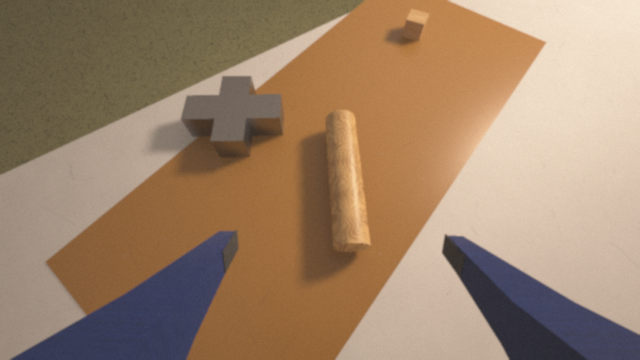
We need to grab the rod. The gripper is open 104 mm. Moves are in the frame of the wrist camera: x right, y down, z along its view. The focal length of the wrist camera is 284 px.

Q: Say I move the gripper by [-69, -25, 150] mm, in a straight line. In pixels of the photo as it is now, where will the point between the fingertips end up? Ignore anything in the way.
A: [263, 185]

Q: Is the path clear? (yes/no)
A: no
